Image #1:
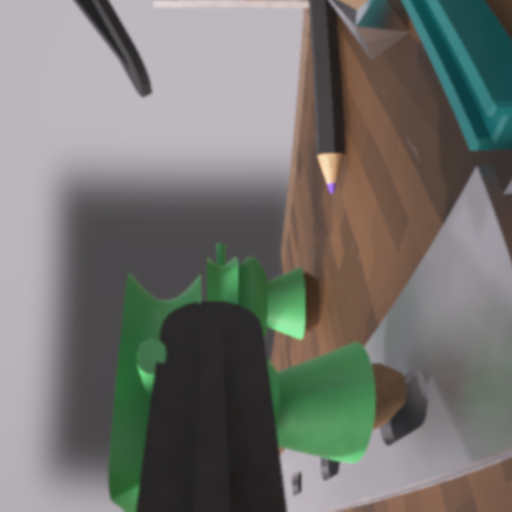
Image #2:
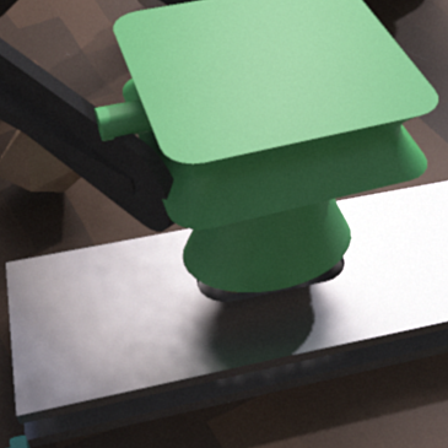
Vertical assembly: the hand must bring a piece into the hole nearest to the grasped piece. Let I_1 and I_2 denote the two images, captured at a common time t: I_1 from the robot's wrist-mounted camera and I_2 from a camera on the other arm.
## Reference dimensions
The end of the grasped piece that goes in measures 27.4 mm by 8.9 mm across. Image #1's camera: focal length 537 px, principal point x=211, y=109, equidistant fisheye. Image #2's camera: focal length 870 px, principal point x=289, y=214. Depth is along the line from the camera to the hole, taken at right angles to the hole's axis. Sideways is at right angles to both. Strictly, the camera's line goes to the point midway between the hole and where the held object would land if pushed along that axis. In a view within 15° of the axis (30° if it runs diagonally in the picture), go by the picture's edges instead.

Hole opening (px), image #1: x=400, y=410
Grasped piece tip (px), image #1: x=390, y=400
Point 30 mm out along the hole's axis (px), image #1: x=244, y=421
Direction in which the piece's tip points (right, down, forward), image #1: [1.00, 0.00, 0.00]
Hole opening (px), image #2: x=271, y=270
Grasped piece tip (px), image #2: x=268, y=271
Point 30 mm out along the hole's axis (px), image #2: x=272, y=152
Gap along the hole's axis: 2 mm
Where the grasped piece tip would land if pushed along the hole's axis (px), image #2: x=268, y=278
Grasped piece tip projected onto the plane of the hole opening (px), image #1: x=400, y=399
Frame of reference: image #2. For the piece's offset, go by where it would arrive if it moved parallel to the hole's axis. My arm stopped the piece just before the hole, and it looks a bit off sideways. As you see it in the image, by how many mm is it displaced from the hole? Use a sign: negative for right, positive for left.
+1 mm
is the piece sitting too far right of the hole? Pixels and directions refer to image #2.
no
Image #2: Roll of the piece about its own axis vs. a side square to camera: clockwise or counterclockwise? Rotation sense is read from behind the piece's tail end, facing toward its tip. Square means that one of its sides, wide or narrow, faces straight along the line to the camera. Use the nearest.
Counterclockwise
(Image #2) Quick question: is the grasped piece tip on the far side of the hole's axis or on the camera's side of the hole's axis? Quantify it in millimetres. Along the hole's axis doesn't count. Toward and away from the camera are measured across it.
Camera's side, 2 mm
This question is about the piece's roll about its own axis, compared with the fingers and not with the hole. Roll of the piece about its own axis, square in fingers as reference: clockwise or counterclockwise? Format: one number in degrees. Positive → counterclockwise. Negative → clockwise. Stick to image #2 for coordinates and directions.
-26
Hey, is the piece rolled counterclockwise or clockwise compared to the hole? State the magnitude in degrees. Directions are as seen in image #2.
Counterclockwise, 4°
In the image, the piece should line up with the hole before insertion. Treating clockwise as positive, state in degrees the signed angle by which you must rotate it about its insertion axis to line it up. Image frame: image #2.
+4°
